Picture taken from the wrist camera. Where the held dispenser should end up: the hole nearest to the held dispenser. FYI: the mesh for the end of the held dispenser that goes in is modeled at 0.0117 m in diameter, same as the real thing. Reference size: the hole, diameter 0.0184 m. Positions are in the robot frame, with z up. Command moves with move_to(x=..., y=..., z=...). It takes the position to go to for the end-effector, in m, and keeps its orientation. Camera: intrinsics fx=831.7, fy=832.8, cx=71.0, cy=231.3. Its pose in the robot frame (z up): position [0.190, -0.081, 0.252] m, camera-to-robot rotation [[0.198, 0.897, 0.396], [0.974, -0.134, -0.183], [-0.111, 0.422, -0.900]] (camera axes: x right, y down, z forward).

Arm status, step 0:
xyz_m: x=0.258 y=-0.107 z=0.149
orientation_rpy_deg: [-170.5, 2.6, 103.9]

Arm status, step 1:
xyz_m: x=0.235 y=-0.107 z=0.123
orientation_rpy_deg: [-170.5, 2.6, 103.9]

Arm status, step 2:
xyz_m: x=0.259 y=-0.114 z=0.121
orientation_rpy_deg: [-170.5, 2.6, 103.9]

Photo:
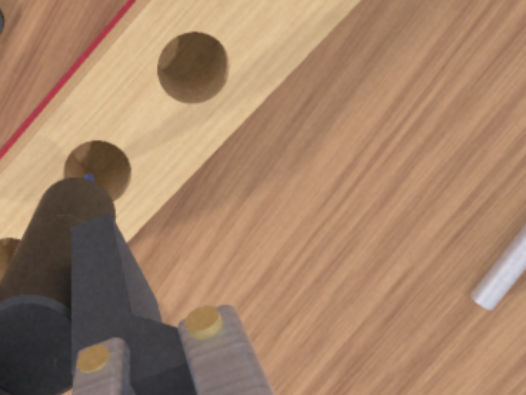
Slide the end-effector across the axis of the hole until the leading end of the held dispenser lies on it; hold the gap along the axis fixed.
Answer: move_to(x=0.258, y=-0.112, z=0.121)

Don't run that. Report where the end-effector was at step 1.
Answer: x=0.235 y=-0.107 z=0.123
